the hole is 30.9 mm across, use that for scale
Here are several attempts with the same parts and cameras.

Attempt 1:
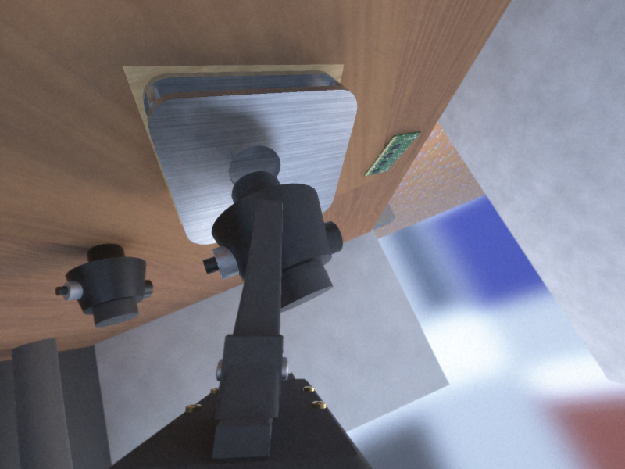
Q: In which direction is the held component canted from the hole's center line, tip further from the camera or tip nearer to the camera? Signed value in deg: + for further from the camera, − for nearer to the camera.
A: -16
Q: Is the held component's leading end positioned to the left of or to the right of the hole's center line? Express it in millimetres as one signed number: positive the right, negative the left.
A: -5.0
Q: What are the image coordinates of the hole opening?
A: (255, 169)

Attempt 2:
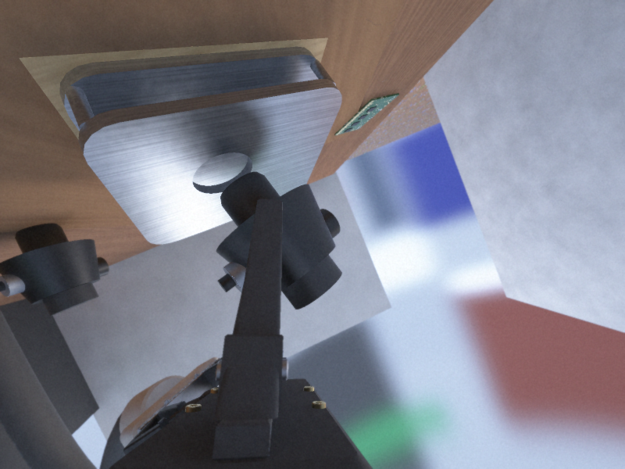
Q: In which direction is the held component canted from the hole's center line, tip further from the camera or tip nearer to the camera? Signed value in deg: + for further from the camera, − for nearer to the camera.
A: -12
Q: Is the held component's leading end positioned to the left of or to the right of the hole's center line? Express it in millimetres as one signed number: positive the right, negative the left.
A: +4.3
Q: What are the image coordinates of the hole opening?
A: (224, 174)

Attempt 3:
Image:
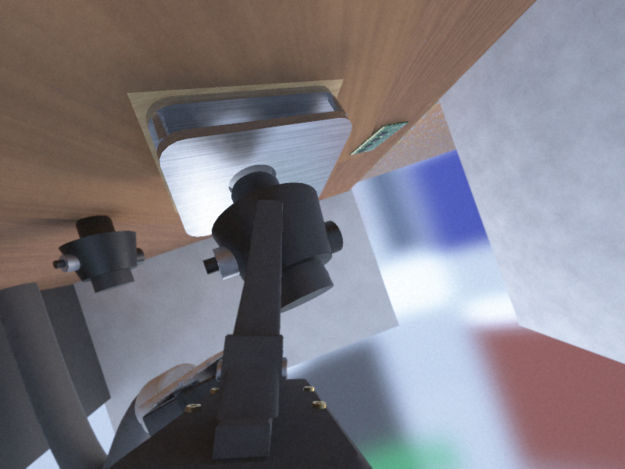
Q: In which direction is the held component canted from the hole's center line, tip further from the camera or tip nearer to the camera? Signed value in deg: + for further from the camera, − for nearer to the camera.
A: 0
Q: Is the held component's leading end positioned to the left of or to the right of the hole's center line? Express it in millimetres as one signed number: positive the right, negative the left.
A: -0.9
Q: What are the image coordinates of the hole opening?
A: (253, 181)

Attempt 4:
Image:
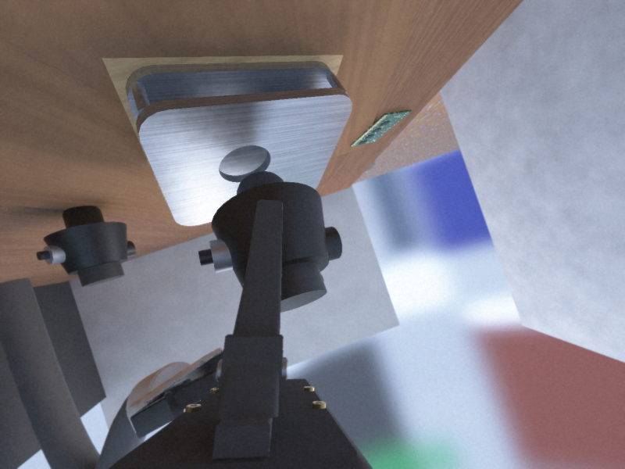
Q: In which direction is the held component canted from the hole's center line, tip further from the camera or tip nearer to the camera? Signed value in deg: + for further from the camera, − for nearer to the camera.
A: +5
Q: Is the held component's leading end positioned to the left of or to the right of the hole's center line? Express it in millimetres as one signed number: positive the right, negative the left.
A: +2.5
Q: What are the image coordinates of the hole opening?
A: (245, 165)

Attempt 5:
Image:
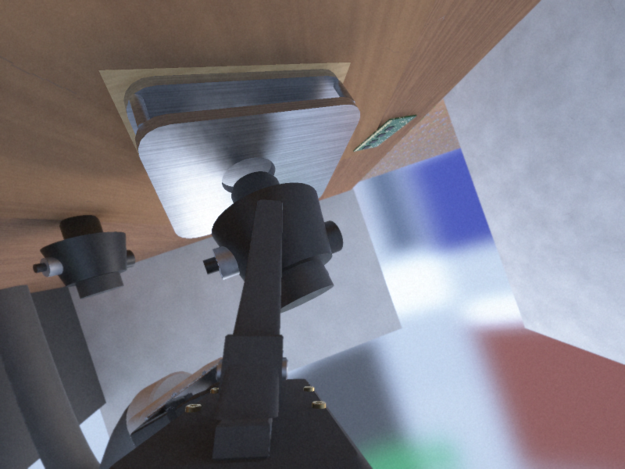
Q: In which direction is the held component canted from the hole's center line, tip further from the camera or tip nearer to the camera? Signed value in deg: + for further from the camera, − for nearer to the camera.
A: 0
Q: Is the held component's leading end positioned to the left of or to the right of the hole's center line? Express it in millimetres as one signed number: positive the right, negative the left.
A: 0.0
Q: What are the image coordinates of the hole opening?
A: (249, 177)

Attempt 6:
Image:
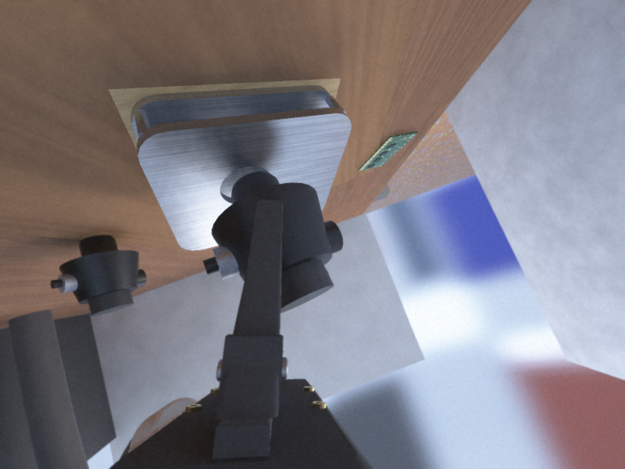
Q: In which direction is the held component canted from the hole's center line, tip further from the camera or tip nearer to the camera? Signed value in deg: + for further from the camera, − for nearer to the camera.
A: -8
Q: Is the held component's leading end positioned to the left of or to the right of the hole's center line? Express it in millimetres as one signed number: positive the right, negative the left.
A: +3.4
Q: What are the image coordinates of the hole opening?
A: (247, 186)

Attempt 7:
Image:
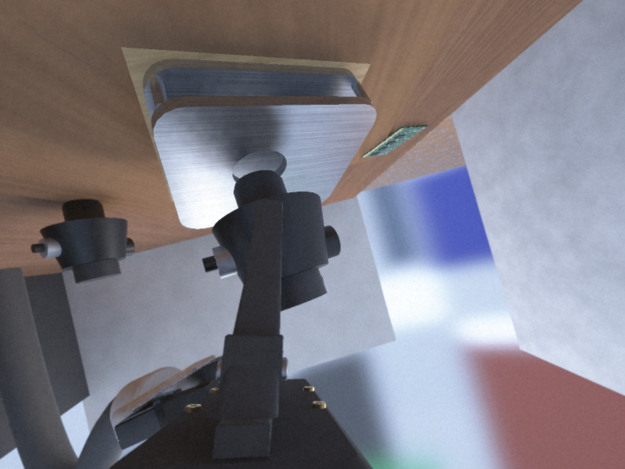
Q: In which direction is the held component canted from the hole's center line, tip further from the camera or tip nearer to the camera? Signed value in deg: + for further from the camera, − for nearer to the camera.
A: -9
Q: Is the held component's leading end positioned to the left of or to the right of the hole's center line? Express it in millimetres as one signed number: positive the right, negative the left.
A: -4.0
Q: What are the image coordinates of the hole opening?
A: (260, 170)

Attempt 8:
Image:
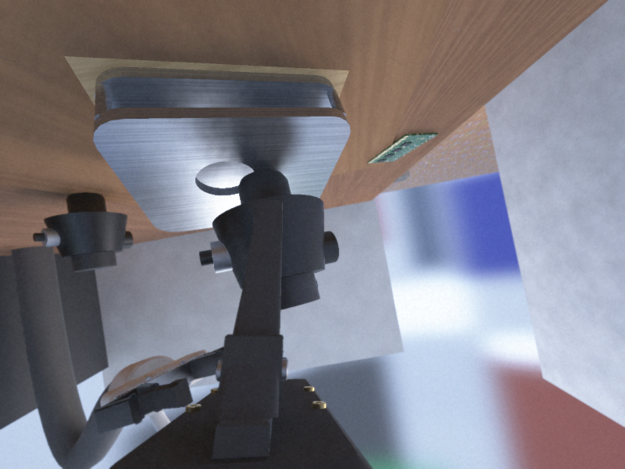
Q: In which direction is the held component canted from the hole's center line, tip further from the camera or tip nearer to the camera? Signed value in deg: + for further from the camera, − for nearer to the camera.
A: -9
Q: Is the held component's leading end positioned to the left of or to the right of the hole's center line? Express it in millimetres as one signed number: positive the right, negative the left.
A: +18.2
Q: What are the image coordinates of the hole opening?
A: (226, 180)
